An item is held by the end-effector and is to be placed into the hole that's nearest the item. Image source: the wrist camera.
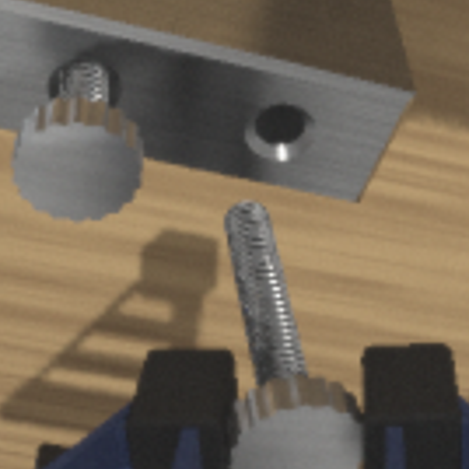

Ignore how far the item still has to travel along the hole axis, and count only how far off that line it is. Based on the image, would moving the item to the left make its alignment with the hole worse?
Yes
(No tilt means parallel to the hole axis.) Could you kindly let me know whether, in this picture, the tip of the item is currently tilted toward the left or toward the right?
The tip is tilted toward the left.
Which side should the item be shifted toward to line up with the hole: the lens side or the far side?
the lens side
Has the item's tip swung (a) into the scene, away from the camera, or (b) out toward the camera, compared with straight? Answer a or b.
a
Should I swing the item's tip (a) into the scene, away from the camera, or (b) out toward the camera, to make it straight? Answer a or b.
b
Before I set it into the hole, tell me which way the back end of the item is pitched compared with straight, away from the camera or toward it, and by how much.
Toward the camera by 6.4°
